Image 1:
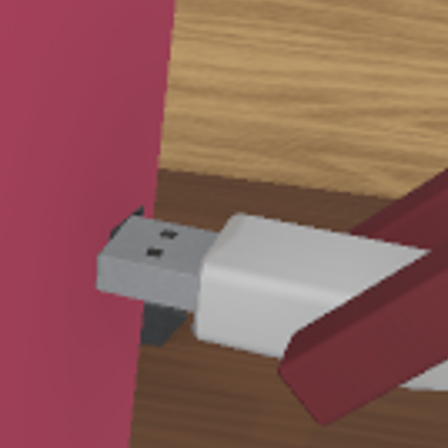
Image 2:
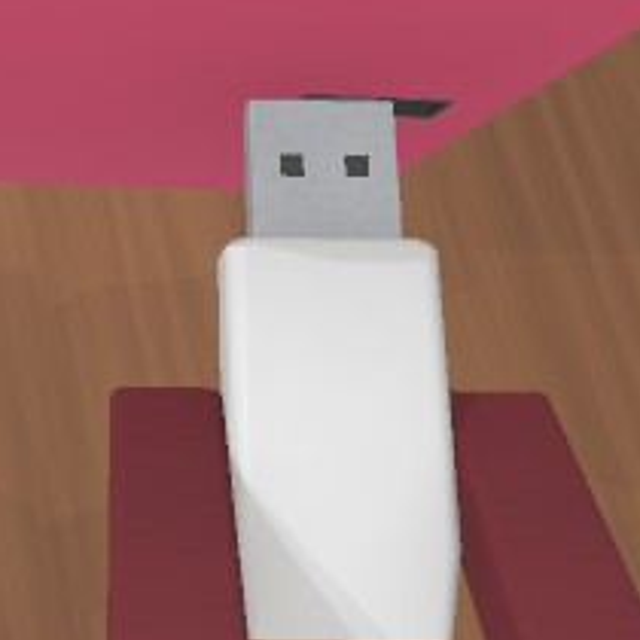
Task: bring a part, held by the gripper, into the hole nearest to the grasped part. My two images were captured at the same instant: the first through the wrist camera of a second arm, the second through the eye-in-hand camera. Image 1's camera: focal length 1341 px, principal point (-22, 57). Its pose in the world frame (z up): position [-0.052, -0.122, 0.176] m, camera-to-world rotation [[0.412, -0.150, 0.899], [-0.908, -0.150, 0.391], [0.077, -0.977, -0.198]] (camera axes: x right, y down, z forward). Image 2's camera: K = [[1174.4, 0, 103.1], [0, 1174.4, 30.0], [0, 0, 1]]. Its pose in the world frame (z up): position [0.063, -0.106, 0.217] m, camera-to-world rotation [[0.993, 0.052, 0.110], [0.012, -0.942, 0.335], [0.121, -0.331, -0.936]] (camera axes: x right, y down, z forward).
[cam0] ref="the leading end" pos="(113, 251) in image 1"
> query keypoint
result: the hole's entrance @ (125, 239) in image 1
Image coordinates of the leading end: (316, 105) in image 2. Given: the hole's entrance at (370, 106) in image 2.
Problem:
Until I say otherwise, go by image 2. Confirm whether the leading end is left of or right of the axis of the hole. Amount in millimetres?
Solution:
4.5 mm left

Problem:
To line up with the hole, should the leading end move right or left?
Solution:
right

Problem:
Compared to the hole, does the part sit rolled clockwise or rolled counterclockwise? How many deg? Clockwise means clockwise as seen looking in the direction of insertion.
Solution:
7° counterclockwise

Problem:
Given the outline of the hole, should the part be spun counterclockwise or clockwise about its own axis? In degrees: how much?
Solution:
7° clockwise

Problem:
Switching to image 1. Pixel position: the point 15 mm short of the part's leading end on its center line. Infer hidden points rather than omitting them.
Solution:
(239, 278)

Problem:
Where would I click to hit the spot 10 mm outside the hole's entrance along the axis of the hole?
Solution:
(206, 257)

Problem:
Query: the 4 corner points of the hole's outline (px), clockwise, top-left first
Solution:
(110, 234), (142, 207), (138, 244), (106, 274)

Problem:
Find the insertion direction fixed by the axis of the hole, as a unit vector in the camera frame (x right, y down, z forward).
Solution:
[-0.91, -0.15, 0.39]

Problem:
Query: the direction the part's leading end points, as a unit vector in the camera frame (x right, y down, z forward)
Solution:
[-0.91, -0.15, 0.39]

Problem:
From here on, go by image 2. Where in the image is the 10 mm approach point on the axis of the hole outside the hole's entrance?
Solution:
(378, 223)

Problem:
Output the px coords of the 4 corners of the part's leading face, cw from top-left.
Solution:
(248, 97), (393, 99), (381, 113), (243, 112)

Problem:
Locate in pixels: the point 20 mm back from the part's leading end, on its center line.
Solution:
(328, 349)

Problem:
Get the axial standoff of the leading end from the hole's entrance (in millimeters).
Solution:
0.2

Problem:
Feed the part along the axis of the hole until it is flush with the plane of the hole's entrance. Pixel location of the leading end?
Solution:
(316, 103)

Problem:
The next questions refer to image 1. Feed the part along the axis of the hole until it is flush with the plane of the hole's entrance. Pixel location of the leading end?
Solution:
(112, 250)

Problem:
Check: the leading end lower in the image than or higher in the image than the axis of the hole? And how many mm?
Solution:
1.6 mm lower

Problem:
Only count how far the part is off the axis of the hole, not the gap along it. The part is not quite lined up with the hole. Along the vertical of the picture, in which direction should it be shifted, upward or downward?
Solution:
Upward
